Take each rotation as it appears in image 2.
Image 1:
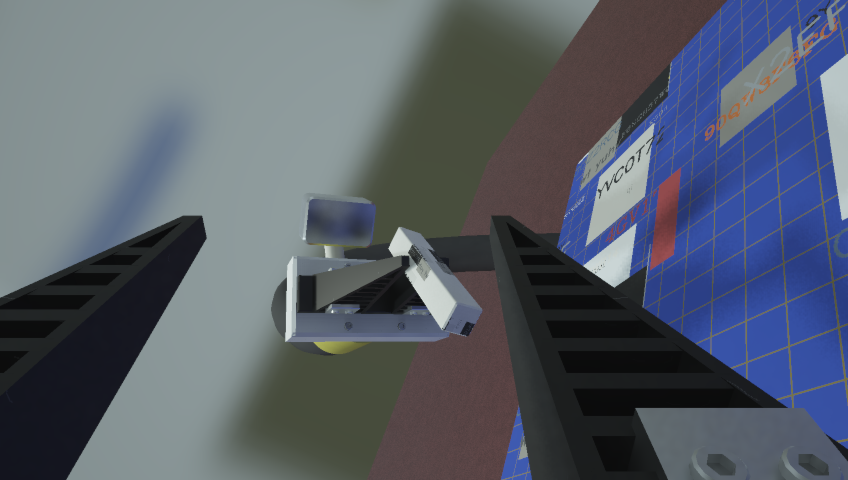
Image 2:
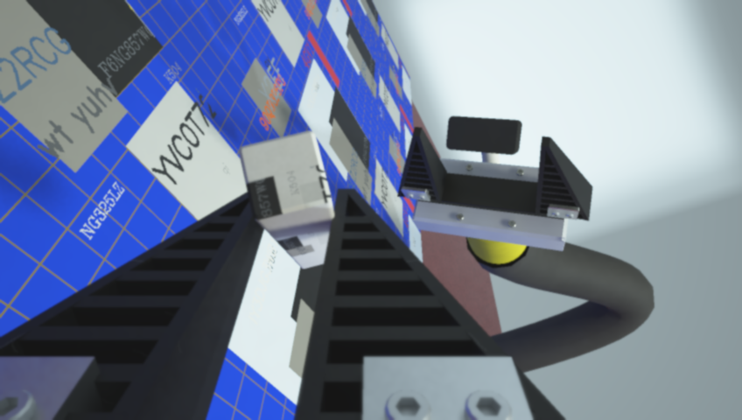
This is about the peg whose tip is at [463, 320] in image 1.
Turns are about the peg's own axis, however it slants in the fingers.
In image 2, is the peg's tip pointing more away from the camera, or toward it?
away
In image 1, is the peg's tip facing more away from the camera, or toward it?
toward
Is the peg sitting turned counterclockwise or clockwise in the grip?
counterclockwise
